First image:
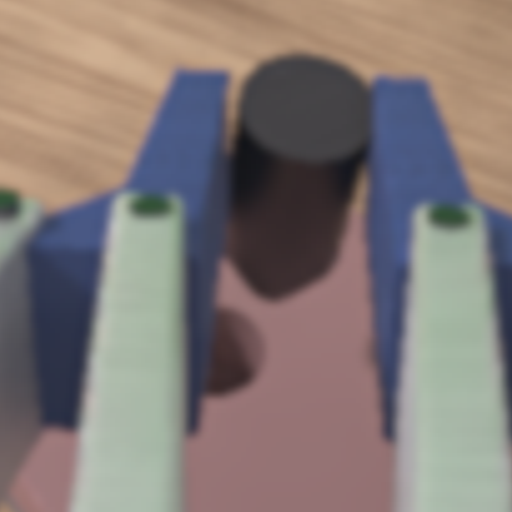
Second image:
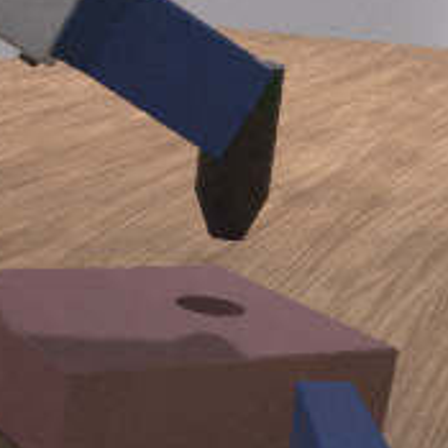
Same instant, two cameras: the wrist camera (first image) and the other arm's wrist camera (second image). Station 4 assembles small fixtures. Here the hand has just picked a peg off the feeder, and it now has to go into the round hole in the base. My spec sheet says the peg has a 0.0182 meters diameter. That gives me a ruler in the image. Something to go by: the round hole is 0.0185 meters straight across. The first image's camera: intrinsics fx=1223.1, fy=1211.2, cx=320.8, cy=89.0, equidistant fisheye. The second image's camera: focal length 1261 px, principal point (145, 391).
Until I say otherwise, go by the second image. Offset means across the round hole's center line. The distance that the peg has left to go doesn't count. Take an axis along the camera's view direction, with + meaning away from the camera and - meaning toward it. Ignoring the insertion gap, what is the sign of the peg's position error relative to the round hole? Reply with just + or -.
-
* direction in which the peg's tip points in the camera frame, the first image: [-0.14, 0.66, 0.74]
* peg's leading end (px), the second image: (226, 235)
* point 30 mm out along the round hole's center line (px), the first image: (214, 246)
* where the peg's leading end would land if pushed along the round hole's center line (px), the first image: (265, 345)
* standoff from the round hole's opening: 21 mm
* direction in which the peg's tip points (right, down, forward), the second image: [-0.09, 0.92, 0.37]
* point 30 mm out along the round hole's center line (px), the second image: (228, 190)
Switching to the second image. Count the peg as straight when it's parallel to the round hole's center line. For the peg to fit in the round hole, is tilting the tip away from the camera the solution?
No
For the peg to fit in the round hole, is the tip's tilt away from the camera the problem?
Yes
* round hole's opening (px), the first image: (211, 349)
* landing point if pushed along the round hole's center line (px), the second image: (214, 315)
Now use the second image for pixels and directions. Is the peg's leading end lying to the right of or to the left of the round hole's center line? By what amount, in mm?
1 mm right
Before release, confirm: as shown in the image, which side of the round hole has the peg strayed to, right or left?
Right
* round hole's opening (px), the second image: (210, 305)
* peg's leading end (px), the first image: (272, 277)
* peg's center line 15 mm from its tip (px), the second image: (233, 175)
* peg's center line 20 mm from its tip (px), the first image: (288, 203)
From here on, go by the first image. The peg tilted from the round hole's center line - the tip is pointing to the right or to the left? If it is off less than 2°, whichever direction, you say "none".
left
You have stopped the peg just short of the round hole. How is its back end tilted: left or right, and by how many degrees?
Right, 3°
